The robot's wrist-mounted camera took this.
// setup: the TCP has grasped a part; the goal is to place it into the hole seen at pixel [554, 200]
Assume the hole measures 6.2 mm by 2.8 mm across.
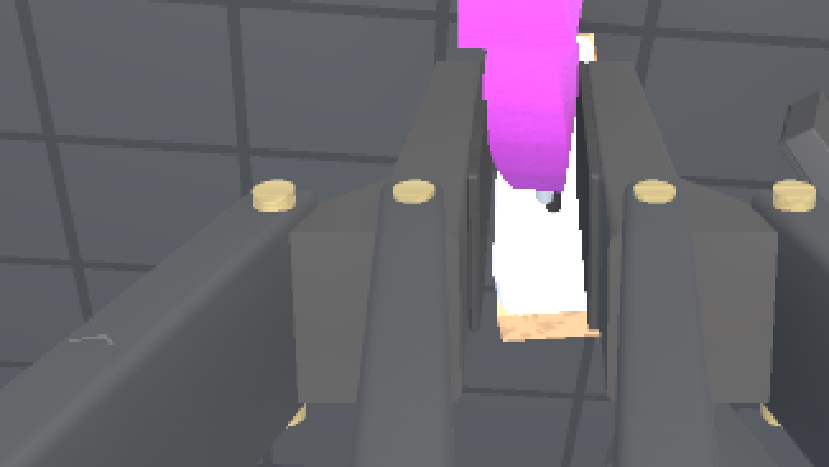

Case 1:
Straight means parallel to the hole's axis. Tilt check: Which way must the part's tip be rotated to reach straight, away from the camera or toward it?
The tip must be rotated 6° toward the camera.
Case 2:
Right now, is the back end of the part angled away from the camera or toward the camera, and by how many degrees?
Toward the camera, 6 degrees
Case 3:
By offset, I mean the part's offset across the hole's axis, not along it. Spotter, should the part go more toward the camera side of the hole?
No
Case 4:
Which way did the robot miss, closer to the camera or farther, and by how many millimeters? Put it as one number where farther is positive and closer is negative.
-12 mm
